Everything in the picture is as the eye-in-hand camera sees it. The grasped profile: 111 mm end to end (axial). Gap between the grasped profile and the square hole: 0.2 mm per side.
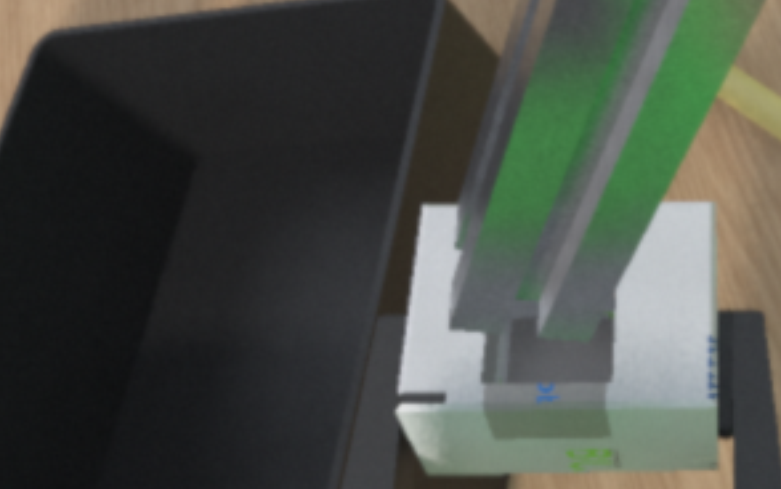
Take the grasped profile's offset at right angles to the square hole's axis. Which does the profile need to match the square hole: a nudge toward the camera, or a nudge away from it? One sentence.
It needs a nudge away from the camera.
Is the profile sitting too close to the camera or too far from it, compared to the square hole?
Too close
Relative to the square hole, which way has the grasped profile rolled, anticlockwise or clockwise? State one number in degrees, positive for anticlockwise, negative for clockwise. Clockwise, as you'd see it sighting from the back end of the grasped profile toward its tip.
+2
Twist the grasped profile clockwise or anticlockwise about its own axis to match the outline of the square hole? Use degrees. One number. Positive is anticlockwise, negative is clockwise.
-2
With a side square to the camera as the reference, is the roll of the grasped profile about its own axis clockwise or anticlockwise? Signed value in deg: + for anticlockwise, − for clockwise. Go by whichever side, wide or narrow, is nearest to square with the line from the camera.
+17
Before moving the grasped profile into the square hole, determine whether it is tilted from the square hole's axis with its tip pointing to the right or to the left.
Left
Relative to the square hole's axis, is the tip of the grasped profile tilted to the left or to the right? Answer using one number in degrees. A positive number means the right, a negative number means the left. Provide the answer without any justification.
-16
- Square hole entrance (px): (550, 322)
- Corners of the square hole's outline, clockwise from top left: (491, 265), (617, 263), (612, 382), (480, 384)
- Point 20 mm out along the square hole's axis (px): (536, 264)
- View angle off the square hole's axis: 26°
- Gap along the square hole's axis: 22.3 mm
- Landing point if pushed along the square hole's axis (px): (540, 336)
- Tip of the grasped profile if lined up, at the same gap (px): (534, 256)
